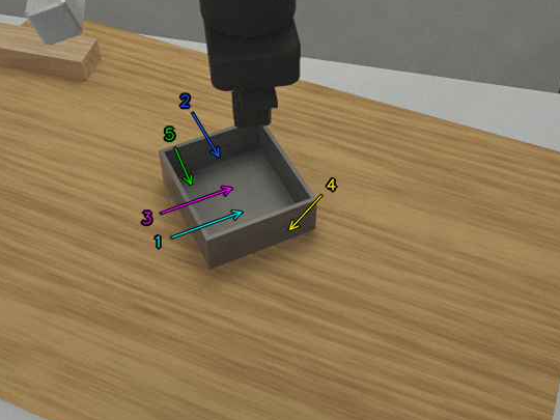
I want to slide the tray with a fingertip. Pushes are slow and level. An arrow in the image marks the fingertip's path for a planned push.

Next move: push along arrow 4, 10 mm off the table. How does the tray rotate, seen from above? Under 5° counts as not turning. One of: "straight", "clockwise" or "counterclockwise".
clockwise
